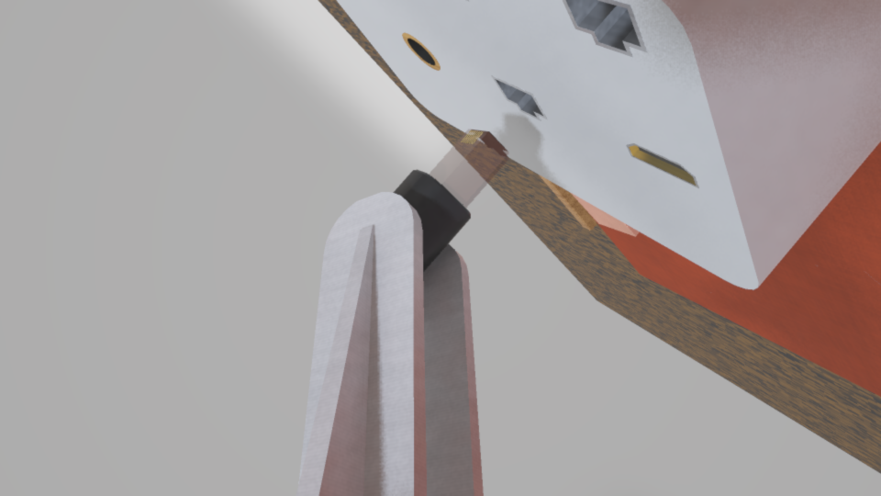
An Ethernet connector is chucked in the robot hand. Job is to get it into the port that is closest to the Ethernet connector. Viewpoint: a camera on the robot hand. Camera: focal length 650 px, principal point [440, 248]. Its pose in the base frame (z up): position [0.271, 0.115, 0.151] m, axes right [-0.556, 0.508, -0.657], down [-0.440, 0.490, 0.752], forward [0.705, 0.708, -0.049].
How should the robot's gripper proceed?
Twist the Ethernet connector 26° clockwise, as seen from its tail end. Move the Ethernet connector 1 mm left and 1 mm to the far side. Then push it straight in.

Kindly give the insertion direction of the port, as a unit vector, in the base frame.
[0.00, 0.00, -1.00]

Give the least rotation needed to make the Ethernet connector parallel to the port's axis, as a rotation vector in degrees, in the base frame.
[0, 0, 0]

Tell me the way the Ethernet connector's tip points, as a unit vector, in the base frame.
[0.00, 0.00, -1.00]

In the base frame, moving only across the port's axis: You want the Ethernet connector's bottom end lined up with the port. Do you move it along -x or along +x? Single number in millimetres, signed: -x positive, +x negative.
-2
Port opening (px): [519, 97]
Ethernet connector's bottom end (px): [488, 139]
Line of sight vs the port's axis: 73°
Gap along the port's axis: 12 mm
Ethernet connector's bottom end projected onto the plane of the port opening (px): [524, 99]
